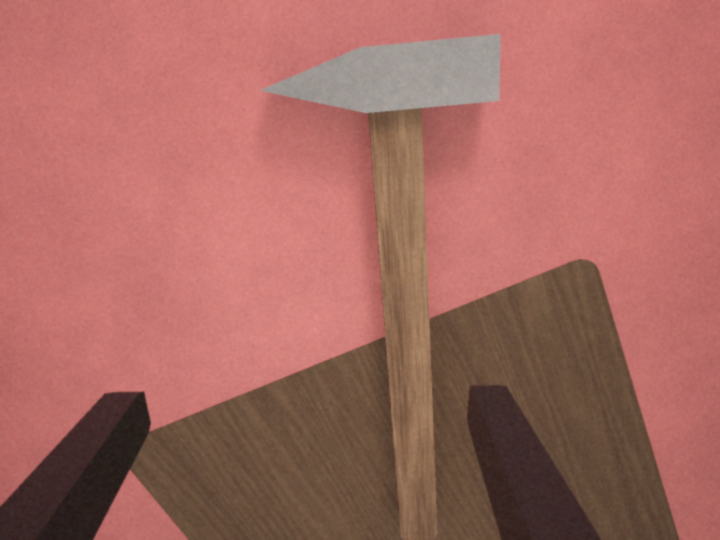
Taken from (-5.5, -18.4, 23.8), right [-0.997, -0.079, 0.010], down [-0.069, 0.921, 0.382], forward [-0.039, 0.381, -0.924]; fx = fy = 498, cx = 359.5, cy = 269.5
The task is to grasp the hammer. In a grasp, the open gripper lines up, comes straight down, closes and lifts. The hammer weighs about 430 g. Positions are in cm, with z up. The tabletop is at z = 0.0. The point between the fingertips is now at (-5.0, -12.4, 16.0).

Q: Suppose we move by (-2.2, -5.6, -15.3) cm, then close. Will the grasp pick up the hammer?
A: No

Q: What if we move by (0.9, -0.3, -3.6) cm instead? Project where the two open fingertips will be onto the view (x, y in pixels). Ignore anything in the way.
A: (163, 305) and (403, 300)

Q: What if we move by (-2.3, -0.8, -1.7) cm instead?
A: (283, 332) and (563, 327)

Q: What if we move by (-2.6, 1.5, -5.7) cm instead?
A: (307, 335) and (504, 331)
